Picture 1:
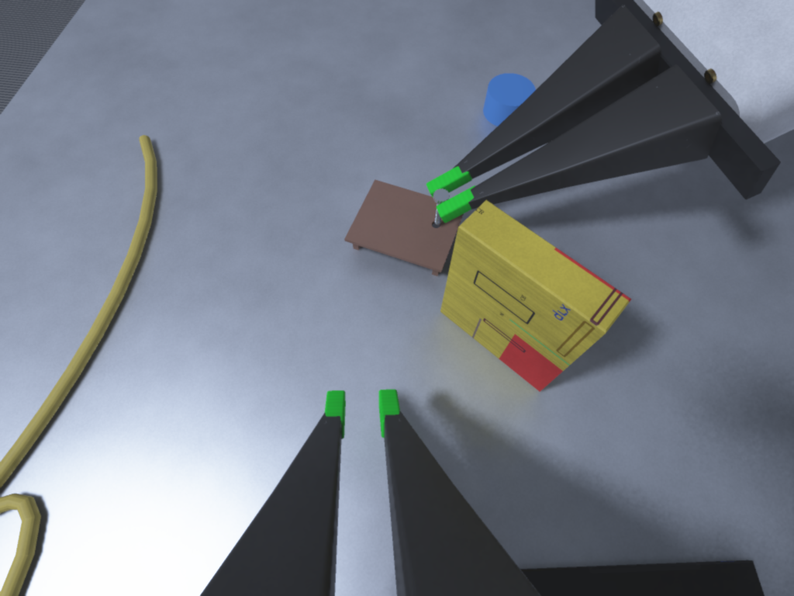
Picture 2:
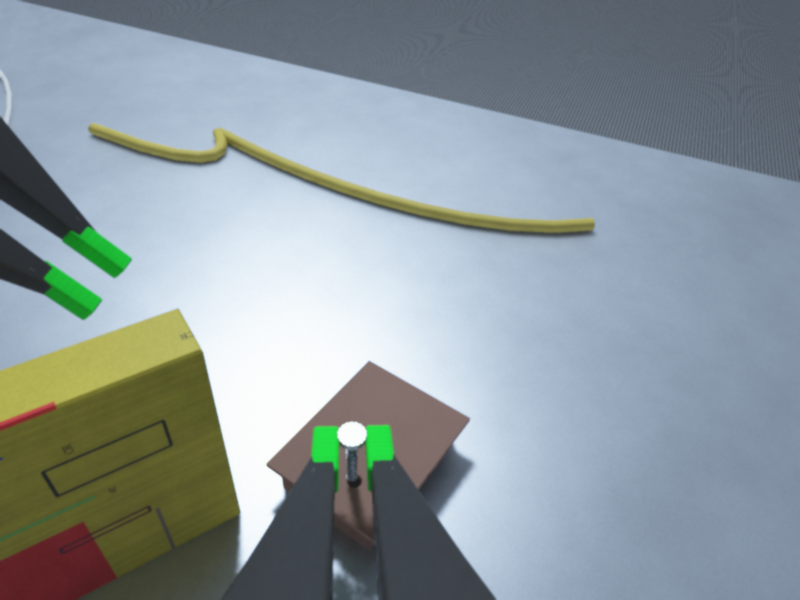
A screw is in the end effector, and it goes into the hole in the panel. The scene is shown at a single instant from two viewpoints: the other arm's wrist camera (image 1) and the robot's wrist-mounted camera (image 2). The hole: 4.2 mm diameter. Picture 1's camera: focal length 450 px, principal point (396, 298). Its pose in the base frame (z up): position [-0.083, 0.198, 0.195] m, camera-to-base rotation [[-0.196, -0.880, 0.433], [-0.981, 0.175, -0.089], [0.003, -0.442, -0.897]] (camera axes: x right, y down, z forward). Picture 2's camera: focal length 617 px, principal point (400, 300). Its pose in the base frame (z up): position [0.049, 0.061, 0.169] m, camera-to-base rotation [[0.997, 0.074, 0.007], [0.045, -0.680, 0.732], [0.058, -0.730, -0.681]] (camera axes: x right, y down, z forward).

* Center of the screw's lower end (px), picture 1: (437, 222)
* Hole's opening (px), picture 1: (436, 224)
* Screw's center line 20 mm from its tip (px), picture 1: (441, 195)
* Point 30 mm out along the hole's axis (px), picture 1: (441, 183)
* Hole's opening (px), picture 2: (354, 481)
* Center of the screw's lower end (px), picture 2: (351, 476)
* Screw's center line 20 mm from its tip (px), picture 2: (352, 434)
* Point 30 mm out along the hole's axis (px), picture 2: (355, 416)
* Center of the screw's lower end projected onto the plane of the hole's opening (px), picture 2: (351, 481)
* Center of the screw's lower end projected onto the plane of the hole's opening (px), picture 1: (437, 225)

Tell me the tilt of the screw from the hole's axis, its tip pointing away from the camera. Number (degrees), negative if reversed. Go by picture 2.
0

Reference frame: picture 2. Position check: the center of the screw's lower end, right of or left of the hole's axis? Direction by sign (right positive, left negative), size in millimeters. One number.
-1

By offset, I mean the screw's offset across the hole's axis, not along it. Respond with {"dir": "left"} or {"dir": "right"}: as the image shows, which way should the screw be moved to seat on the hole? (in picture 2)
{"dir": "right"}

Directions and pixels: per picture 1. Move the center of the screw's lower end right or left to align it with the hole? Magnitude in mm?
Left, 1 mm
